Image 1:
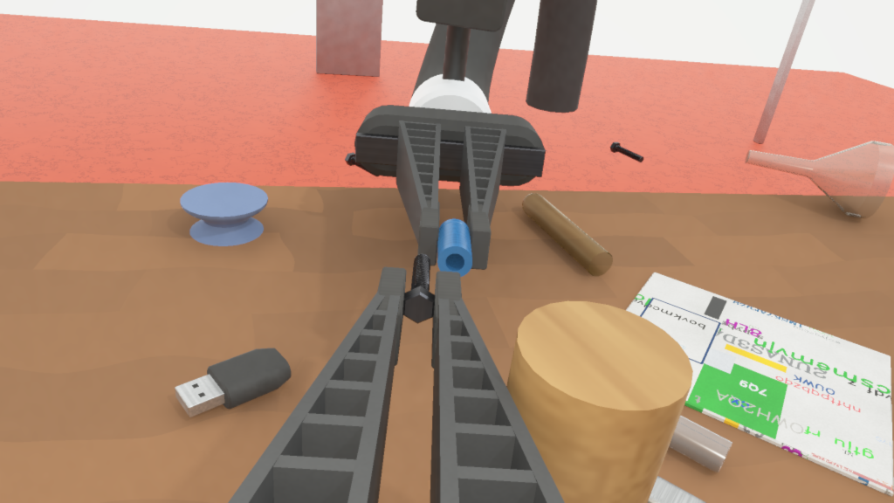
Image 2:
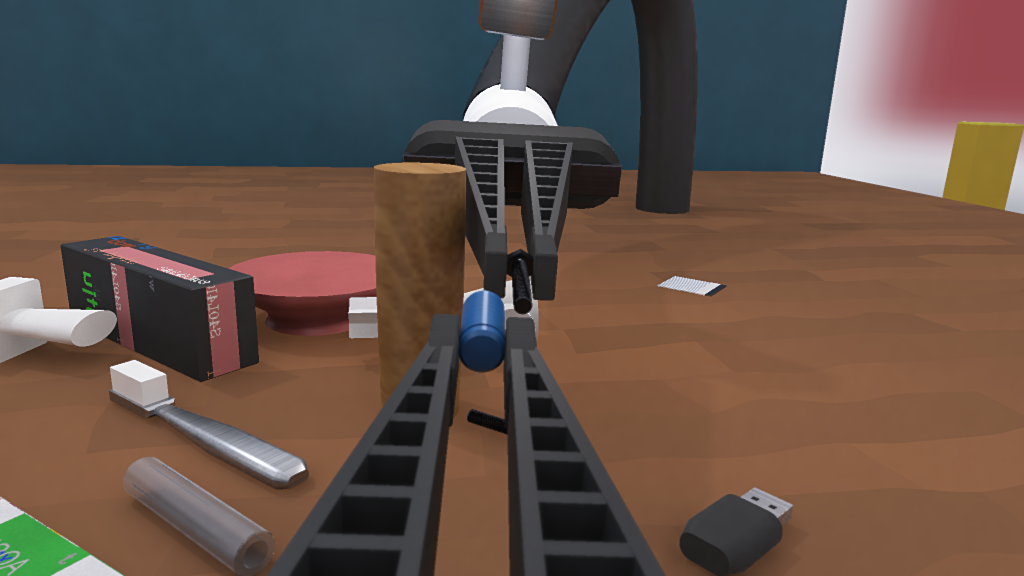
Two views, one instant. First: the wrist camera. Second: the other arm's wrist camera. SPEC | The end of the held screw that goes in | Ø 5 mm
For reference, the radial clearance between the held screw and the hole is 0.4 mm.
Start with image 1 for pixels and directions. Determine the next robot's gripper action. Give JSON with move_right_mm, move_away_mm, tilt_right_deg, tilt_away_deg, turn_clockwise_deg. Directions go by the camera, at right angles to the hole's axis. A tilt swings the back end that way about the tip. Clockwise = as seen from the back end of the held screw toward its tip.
{"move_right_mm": 9.8, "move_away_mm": 1.2, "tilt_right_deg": 0, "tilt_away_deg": 2, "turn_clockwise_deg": 0}
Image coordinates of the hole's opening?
(455, 262)
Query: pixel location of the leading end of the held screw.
(422, 261)
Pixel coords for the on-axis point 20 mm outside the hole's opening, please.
(456, 293)
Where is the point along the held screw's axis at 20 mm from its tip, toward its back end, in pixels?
(420, 290)
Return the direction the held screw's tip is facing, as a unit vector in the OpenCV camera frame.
[-0.01, -0.37, 0.93]
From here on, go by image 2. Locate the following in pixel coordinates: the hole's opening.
(483, 310)
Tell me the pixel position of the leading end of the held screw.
(522, 306)
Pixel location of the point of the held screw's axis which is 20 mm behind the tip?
(520, 276)
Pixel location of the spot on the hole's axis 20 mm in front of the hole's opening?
(485, 281)
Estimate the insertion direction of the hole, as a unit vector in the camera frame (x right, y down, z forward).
[0.02, 0.36, -0.93]
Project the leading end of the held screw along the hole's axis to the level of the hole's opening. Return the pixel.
(523, 309)
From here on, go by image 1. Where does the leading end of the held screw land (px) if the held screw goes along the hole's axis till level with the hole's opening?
(422, 257)
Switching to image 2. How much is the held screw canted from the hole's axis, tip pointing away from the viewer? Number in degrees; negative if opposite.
+1.8
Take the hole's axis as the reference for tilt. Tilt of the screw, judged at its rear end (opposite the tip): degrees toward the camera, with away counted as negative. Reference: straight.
1.8°
